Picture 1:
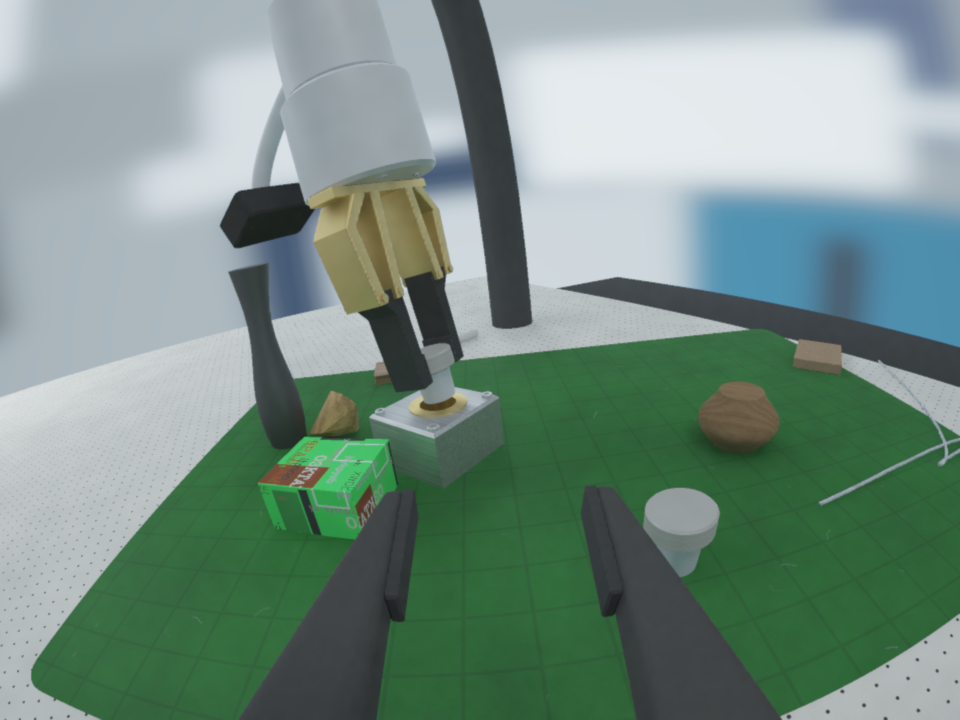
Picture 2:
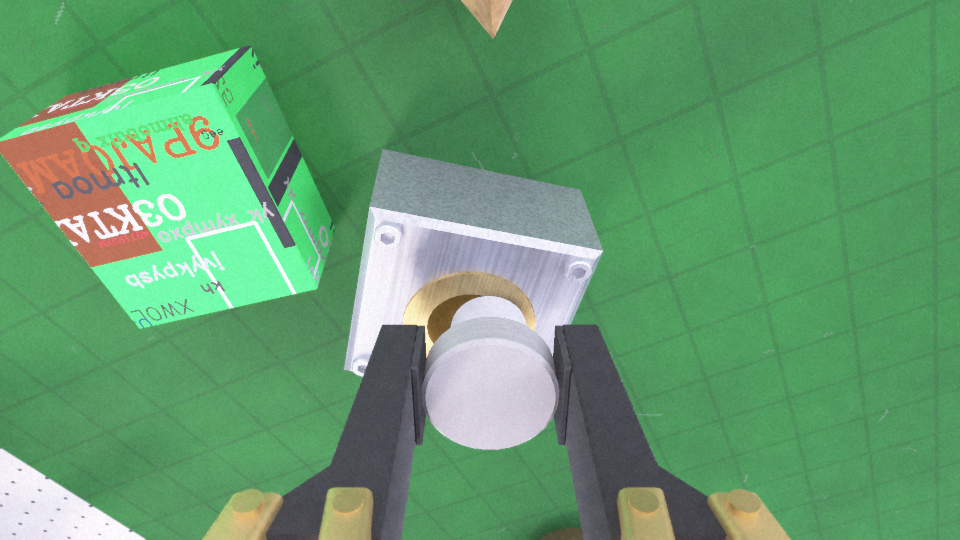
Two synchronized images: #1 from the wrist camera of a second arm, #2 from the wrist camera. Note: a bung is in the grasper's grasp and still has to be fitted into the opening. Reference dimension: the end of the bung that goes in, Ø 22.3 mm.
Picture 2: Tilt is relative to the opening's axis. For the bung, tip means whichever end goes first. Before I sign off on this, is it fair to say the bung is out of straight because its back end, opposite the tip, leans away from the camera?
No

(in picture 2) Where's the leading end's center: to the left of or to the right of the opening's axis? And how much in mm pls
Right, 5 mm

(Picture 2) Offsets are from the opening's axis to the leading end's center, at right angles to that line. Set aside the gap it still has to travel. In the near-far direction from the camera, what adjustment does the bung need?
Move it farther from the camera.

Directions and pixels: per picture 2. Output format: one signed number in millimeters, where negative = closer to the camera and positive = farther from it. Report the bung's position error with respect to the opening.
-1

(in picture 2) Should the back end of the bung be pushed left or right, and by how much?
Right, 2°

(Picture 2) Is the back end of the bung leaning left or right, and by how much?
Left, 2°

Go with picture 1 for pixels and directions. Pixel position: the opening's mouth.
[437, 402]

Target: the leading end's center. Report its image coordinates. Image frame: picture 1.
[439, 396]

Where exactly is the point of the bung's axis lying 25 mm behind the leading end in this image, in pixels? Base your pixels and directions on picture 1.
[427, 359]

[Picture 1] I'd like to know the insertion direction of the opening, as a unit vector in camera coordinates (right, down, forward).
[0.11, 0.94, 0.32]

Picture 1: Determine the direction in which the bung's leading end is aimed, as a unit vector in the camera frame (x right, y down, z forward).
[0.28, 0.92, 0.28]

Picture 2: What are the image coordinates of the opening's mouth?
[469, 327]

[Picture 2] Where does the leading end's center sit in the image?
[488, 329]

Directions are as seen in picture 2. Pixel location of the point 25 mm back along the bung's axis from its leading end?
[490, 386]

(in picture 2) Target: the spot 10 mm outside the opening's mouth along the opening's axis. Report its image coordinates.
[470, 353]

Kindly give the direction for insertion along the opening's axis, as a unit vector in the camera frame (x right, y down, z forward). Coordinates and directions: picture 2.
[-0.04, -0.59, 0.81]

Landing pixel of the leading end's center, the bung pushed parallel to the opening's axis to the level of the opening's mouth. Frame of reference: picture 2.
[488, 324]

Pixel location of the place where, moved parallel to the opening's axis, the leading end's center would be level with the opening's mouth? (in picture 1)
[440, 399]

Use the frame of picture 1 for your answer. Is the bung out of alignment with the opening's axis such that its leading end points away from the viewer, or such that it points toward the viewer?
Toward

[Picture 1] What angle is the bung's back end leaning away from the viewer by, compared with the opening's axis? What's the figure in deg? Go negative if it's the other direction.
3

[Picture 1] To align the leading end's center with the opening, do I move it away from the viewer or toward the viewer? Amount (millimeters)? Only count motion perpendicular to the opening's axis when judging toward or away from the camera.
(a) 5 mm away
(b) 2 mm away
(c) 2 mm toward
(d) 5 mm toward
d

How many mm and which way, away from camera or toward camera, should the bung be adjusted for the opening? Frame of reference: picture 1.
5 mm toward the camera.
